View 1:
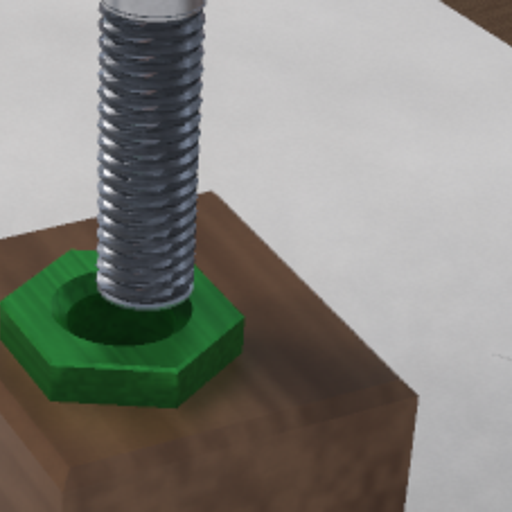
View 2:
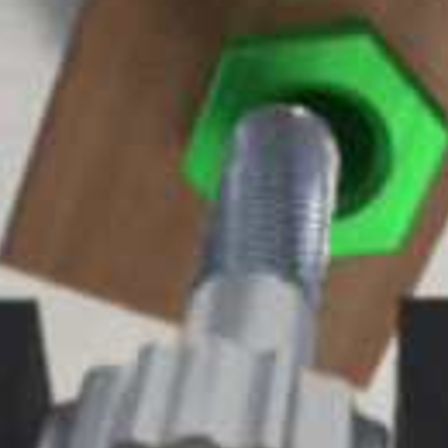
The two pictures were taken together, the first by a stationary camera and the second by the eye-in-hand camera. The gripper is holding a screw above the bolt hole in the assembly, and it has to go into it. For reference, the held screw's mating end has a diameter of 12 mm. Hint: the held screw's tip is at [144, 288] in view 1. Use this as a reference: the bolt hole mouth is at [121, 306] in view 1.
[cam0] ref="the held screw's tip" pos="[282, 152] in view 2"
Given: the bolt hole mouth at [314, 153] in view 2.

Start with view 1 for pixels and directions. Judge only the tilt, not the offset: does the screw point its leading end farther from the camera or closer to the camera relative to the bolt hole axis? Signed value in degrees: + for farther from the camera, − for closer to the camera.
-3
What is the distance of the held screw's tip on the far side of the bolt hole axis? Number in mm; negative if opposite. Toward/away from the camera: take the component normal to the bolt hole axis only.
2.1
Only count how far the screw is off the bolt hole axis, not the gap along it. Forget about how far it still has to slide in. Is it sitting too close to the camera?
No
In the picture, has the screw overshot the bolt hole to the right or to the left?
It has overshot to the right.
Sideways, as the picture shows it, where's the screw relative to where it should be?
Too far right
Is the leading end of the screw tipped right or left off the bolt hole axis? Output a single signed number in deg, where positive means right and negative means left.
0
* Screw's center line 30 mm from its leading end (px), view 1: [151, 44]
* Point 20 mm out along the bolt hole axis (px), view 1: [124, 152]
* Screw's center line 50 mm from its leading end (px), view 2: [231, 426]
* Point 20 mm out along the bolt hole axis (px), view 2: [308, 239]
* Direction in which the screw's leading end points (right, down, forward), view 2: [0.04, -0.53, 0.85]
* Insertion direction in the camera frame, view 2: [0.01, -0.50, 0.87]
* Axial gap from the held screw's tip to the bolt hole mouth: 1.3 mm
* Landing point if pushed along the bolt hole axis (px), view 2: [282, 147]
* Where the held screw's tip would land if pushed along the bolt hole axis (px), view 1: [144, 298]
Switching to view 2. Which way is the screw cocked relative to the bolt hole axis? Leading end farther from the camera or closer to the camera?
Closer
